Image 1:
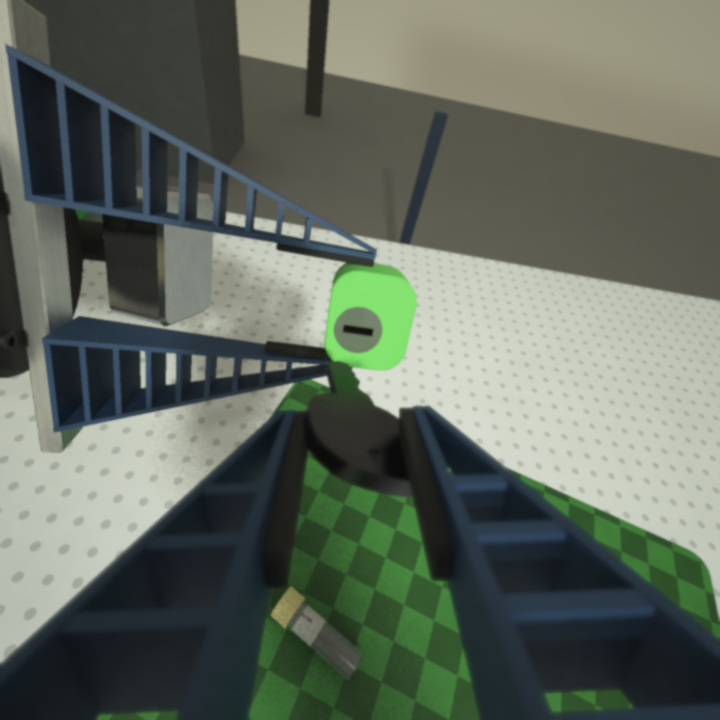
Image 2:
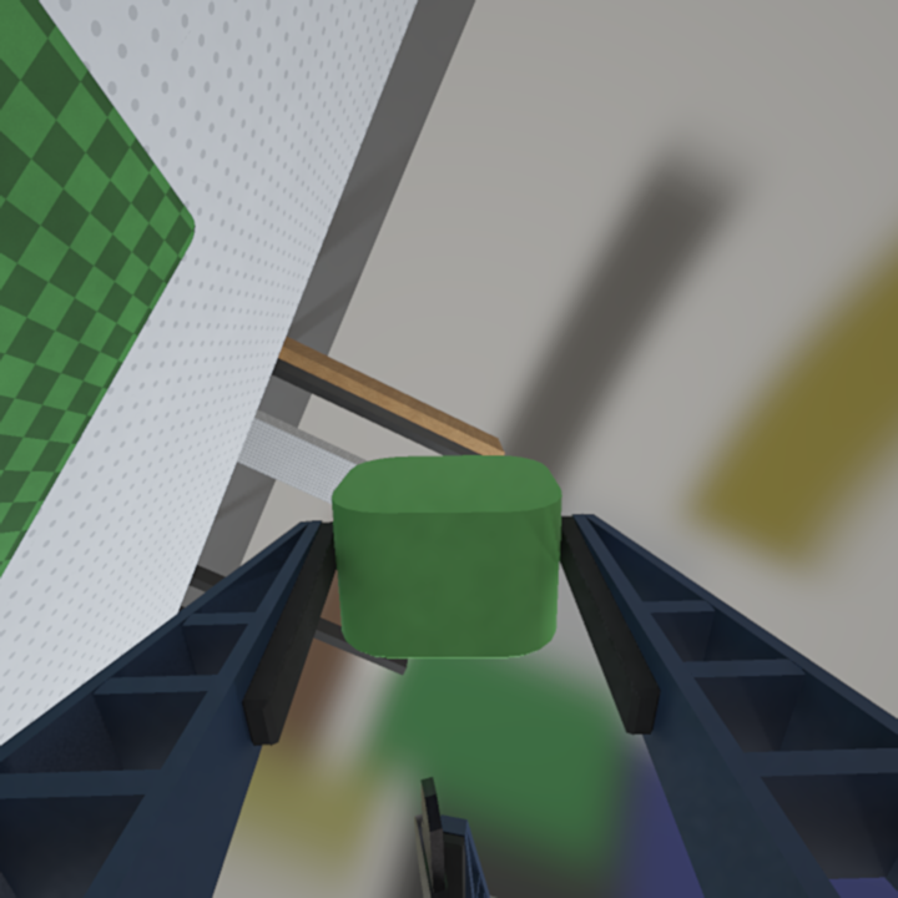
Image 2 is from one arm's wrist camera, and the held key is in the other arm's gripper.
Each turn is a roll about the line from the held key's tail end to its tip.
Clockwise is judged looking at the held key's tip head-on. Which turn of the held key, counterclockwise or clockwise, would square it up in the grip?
Clockwise
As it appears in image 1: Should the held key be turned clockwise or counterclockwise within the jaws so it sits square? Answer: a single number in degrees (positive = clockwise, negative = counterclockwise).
-26.5
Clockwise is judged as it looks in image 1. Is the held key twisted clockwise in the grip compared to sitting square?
Yes
